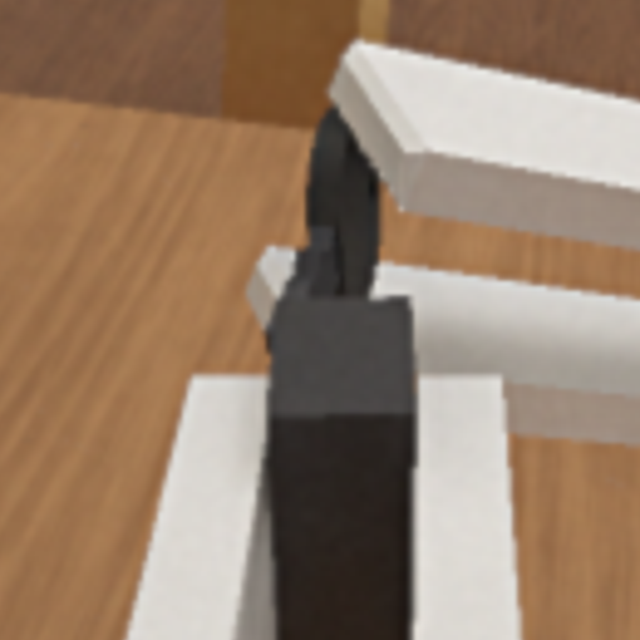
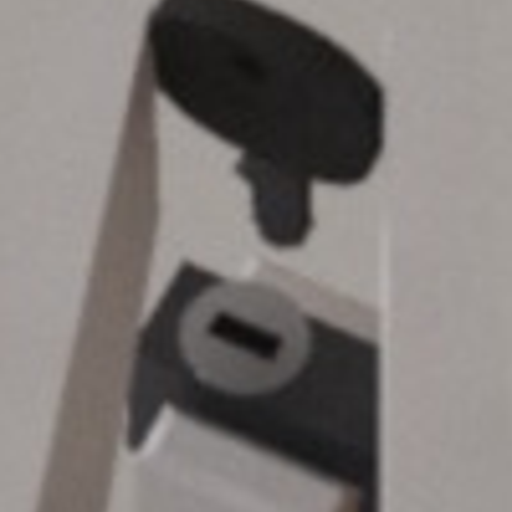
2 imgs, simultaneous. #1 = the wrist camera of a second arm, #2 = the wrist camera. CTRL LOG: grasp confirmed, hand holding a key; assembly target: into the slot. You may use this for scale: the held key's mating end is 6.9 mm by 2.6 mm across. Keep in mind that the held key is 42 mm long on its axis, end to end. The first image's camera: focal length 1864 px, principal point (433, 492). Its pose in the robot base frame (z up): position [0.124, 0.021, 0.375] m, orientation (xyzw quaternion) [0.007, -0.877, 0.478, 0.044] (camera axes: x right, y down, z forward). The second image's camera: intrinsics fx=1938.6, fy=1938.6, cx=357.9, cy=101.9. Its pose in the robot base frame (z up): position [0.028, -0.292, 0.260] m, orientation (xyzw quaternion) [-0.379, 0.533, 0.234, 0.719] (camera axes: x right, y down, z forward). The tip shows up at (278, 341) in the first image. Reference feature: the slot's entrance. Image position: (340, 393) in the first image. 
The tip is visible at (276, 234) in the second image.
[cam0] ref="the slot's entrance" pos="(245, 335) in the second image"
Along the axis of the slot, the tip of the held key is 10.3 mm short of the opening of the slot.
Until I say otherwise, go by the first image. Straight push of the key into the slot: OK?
No. Swing the key's tail end 11.2° left and 2.2° to the far side, pivoting on its tip. Turn it 2.2° counterclockwise, as seen from its tail end. Shift the key 6.0 mm right. Then push it straight in.

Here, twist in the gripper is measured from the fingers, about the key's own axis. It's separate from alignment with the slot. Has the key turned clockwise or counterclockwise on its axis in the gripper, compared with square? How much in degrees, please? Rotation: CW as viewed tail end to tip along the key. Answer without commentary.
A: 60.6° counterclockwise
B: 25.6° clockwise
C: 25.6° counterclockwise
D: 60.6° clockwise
B
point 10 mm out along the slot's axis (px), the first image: (341, 344)
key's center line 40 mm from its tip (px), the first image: (361, 181)
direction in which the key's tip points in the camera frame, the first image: [-0.16, 0.52, -0.84]
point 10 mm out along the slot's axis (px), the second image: (251, 284)
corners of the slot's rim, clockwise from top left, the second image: (218, 308), (285, 338), (272, 363), (204, 332)
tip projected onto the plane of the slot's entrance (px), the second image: (268, 289)
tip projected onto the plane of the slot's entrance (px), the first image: (273, 391)
